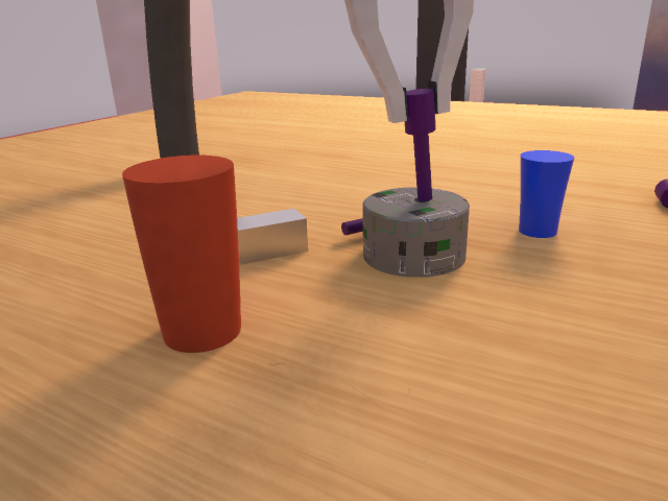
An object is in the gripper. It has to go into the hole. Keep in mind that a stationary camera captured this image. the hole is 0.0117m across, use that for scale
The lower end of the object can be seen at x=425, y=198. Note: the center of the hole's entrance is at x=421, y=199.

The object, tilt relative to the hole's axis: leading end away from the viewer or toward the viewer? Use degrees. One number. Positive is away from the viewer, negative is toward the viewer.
3
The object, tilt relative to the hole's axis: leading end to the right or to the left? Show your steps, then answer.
Leading end at x=425, y=198
50 mm back along its center line: x=420, y=132
If it were straight, that would be at x=427, y=131
The difference has a component of 6.7 px to the left
At about 1.42 px/mm, that's 6.7 / 1.42 = 4.7 mm
Its upper end leans asin(4.7 / 50) = 5° that way, so its leading end points to the right
Final answer: Right
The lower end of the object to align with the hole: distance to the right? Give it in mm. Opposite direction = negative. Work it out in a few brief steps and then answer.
Leading end at x=425, y=198, hole at x=421, y=199
Gap along the axis ≈ 2.7 mm
Pushed straight in, it lands at x=424, y=202
Its miss has a component of 3.1 px to the right
Scale that way ≈ 1.34 px/mm
Offset = 3.1 / 1.34 = 2.3 mm
Final answer: -2.3
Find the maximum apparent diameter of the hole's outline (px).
15 px
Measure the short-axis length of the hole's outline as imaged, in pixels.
5 px
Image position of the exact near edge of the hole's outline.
x=421, y=202
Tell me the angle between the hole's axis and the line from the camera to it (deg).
72 deg
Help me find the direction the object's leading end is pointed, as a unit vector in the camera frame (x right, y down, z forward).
[0.13, 0.90, 0.42]
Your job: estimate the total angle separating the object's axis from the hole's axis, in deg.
6 deg
